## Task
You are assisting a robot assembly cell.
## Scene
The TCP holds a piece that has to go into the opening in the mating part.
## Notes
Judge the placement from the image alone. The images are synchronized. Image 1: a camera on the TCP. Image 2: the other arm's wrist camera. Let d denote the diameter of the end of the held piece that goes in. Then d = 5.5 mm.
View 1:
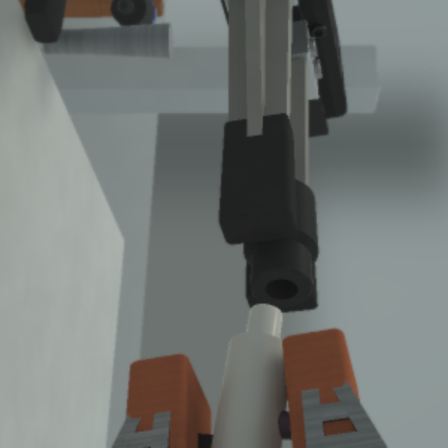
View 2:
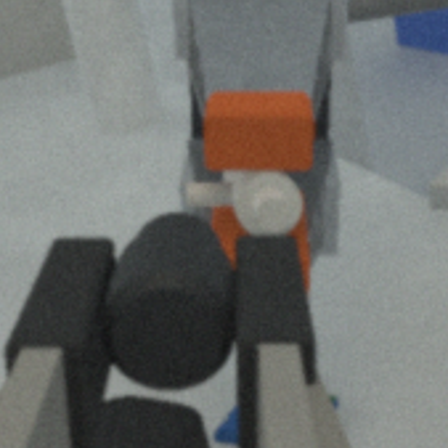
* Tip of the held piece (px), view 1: (266, 312)
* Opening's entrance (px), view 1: (281, 289)
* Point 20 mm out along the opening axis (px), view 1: (283, 386)
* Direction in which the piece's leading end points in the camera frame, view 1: [0.19, -0.69, 0.70]
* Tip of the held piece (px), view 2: (274, 214)
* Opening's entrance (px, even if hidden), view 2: (177, 253)
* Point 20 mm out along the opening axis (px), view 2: (184, 202)
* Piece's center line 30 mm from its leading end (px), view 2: (253, 180)
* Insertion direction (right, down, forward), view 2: [0.02, 0.36, -0.93]
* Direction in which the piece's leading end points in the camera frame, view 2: [0.09, 0.21, -0.97]
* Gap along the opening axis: 14.5 mm
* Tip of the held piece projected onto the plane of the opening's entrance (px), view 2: (279, 252)
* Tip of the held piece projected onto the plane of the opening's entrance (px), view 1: (266, 243)
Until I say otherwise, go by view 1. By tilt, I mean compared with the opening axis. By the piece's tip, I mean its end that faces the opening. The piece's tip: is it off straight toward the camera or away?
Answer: Toward, by 6°.
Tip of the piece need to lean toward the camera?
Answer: No
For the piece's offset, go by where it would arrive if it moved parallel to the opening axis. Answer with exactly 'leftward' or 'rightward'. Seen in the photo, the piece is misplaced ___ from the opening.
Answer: leftward
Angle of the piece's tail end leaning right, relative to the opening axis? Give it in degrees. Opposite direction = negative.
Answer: -8
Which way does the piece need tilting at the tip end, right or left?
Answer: Left
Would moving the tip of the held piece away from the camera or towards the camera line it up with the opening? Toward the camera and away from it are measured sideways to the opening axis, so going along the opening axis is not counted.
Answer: Away
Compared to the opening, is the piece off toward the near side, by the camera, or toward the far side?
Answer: Toward the near side, 13.1 mm.
